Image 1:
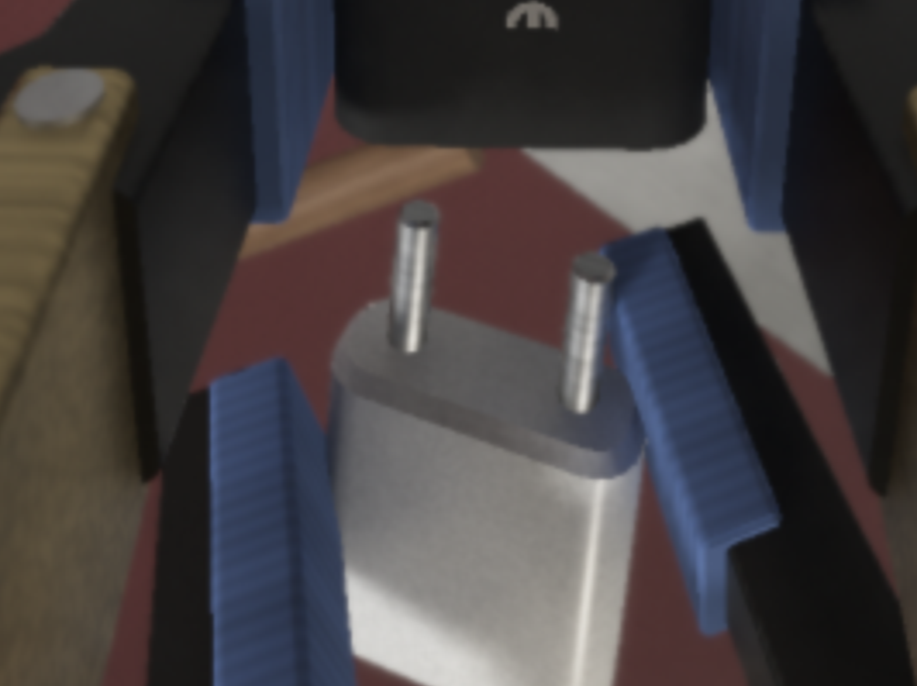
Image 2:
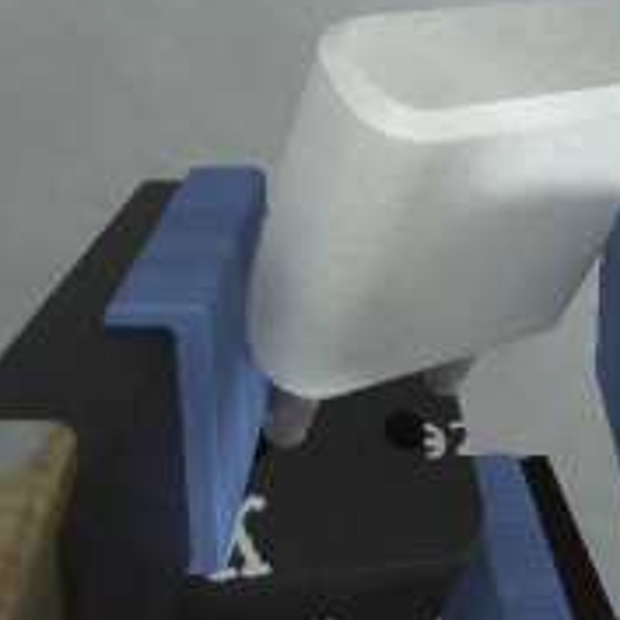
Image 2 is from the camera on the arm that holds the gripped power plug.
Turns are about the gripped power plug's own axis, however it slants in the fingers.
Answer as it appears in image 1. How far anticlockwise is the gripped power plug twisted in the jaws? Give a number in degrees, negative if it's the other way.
-29

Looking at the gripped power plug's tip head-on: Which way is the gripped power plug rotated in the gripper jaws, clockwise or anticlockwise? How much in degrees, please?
Clockwise, 29 deg

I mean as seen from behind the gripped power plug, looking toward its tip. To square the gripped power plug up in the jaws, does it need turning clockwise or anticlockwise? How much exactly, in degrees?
Clockwise, 29 deg

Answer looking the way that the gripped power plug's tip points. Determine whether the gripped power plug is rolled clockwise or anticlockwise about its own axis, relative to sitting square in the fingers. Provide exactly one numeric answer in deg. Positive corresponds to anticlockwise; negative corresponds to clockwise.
29
